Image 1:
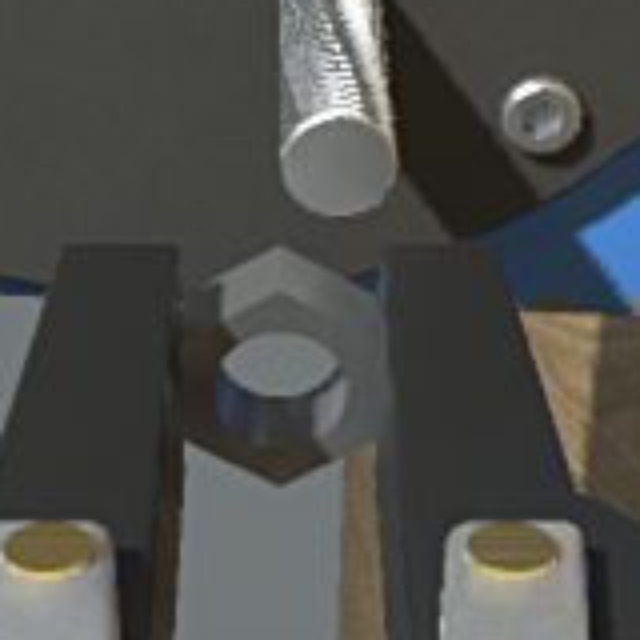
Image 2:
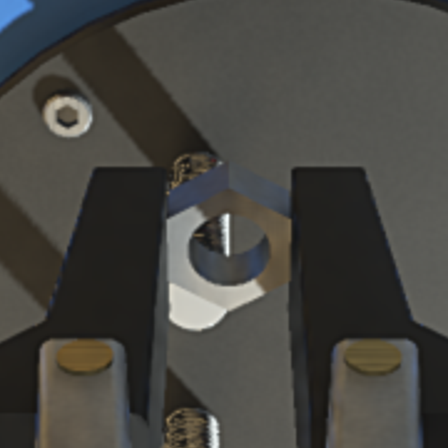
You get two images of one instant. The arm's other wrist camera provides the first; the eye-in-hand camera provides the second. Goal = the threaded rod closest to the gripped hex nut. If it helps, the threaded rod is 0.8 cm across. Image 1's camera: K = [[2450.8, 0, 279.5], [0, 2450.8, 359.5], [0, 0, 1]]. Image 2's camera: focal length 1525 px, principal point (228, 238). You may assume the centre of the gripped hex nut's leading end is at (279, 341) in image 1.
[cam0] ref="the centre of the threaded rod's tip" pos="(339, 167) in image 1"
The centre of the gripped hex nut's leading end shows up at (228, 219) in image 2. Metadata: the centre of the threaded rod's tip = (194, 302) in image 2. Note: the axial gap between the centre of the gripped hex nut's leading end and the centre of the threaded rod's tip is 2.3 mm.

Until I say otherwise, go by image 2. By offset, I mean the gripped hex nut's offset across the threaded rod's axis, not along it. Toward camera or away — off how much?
11.9 mm toward the camera.
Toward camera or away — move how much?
11.9 mm away from the camera.
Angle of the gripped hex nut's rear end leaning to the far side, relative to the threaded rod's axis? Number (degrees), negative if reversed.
0.0
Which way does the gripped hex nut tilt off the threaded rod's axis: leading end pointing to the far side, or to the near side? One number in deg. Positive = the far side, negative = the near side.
0.0
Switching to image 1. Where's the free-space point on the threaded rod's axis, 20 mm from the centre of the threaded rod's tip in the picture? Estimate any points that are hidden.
(346, 309)
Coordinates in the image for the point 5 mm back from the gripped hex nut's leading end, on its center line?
(279, 378)
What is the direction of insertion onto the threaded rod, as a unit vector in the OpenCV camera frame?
[0.00, -0.49, 0.87]
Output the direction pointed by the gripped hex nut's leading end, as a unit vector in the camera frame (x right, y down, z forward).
[0.00, -0.49, 0.87]
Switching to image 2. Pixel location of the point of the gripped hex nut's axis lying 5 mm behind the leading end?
(228, 242)
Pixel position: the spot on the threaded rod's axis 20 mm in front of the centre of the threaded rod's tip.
(190, 405)
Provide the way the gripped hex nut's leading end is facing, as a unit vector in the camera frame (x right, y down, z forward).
[0.00, -0.49, 0.87]
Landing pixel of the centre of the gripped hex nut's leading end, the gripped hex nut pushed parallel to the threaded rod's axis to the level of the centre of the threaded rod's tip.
(228, 209)
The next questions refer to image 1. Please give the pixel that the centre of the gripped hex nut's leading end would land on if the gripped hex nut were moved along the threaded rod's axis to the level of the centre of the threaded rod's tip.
(279, 325)
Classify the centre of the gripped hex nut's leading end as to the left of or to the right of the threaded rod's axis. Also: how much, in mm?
4.2 mm left
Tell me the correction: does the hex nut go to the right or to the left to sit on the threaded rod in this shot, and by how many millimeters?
To the right, 4.2 millimeters
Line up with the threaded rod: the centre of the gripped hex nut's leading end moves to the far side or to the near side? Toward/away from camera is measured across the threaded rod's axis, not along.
Near side
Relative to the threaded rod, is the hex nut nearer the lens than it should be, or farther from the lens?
Farther
